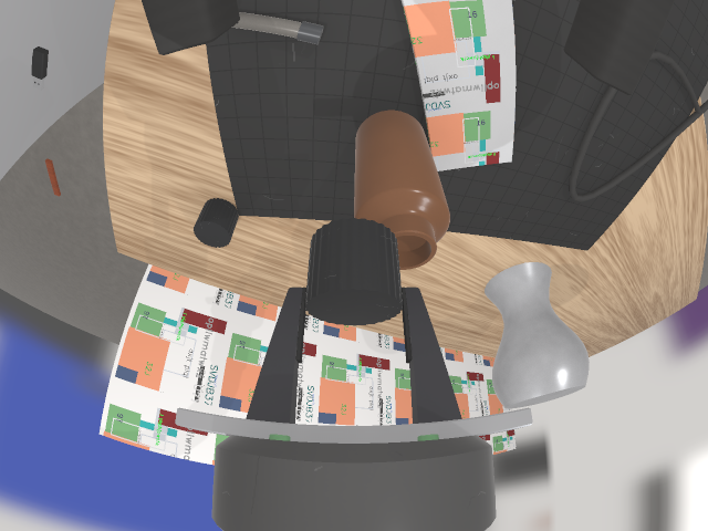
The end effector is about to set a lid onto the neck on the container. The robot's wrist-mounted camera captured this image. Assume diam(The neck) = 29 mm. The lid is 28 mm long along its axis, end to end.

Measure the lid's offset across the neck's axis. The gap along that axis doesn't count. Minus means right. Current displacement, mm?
22 mm

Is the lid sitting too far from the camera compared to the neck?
No

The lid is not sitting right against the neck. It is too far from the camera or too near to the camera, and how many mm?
Too near to the camera, by 16 mm.

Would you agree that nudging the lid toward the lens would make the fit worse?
Yes

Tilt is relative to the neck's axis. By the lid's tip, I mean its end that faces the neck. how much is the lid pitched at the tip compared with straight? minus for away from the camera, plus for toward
+5.0°

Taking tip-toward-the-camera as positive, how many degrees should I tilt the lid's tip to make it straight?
-5.0 degrees

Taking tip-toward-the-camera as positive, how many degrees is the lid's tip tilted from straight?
5.0 degrees
